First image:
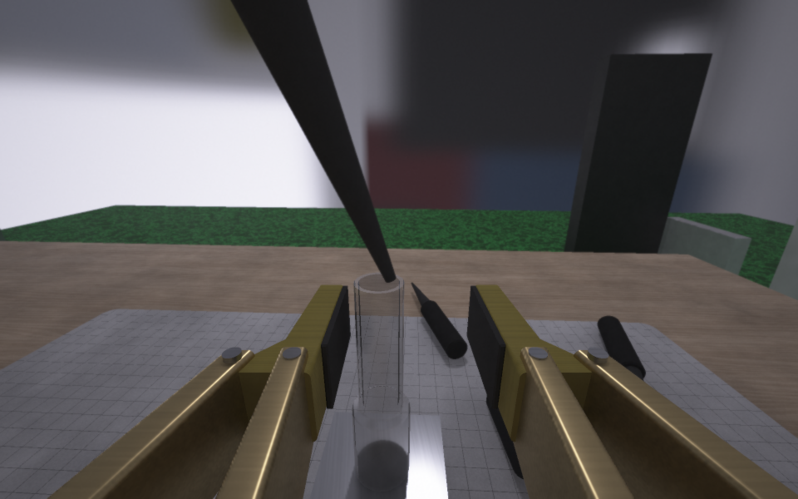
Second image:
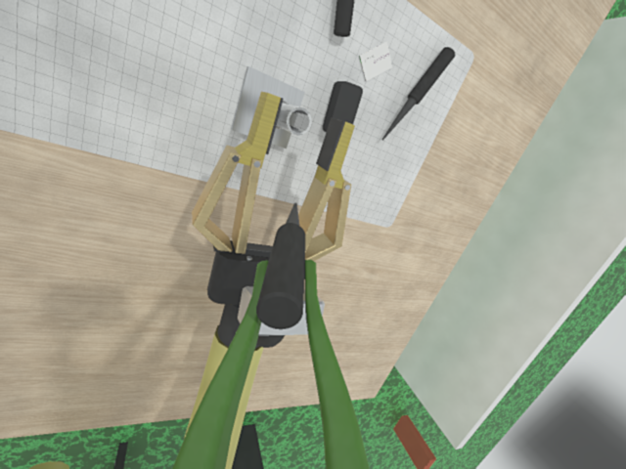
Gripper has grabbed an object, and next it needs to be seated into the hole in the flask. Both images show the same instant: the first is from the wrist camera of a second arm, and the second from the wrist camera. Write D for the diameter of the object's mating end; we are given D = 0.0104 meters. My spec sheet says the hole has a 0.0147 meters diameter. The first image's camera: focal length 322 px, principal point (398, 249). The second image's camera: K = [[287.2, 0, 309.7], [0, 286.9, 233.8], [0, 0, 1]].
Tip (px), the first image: (390, 279)
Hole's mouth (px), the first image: (379, 282)
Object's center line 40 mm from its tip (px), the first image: (284, 32)
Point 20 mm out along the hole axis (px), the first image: (378, 226)
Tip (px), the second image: (295, 204)
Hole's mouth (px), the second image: (299, 121)
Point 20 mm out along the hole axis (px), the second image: (309, 125)
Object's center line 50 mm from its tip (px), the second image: (291, 234)
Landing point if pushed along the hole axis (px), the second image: (285, 192)
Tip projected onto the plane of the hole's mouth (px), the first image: (391, 385)
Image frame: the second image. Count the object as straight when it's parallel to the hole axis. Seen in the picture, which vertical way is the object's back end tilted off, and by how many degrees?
Up, 3°
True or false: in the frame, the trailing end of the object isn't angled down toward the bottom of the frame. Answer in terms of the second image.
True
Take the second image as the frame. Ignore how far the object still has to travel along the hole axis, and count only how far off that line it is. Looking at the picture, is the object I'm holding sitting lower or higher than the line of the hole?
lower
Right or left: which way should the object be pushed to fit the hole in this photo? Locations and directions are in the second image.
It should be pushed to the right.
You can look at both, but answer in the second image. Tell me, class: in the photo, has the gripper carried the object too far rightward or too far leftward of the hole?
It has carried it too far leftward.
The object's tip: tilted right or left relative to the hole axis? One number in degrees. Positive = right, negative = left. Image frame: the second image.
21
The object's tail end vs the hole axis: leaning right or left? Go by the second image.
Left
